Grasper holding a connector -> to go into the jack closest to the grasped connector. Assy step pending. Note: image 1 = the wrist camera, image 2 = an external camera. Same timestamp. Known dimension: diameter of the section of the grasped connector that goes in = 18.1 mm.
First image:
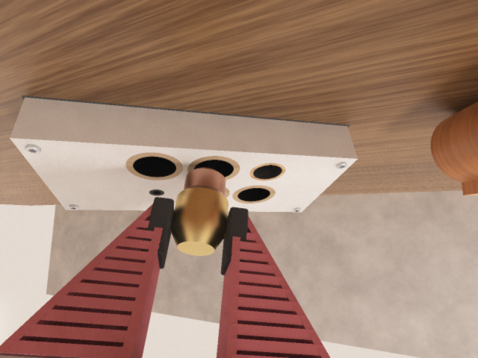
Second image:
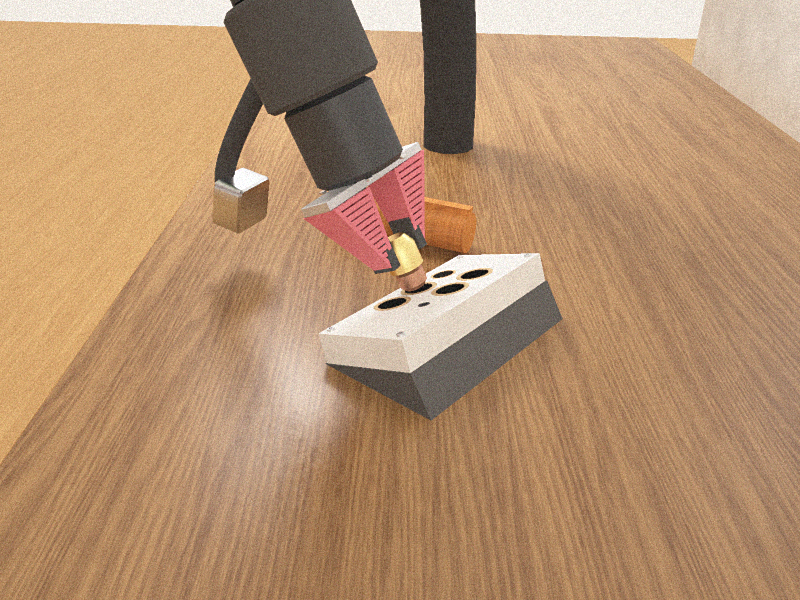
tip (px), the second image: (415, 286)
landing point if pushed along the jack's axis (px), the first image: (206, 170)
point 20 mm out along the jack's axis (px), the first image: (215, 210)
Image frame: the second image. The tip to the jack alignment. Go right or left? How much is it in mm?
1.5 mm right
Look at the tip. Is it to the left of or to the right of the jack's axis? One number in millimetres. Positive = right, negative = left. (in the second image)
-1.5
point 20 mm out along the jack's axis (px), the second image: (411, 258)
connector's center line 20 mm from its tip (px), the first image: (201, 214)
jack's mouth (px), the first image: (213, 169)
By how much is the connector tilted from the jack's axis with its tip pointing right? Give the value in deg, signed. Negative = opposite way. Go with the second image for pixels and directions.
10
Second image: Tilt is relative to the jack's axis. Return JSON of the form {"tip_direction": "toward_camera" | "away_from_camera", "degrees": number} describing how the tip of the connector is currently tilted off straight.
{"tip_direction": "away_from_camera", "degrees": 2}
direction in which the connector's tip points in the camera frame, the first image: [0.04, -0.81, 0.59]
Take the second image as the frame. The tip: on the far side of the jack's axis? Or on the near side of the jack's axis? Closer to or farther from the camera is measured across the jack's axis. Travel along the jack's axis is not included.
near side
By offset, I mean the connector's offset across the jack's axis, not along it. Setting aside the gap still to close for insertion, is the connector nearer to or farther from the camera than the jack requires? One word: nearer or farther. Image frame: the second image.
nearer
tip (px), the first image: (206, 175)
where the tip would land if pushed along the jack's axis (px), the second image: (416, 290)
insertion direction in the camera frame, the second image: [0.24, 0.93, 0.27]
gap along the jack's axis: 2.5 mm
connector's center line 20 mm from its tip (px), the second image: (403, 258)
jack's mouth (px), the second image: (418, 288)
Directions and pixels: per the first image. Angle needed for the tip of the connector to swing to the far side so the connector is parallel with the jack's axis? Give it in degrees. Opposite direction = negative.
-7
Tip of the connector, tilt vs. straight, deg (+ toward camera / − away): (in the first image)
-7°
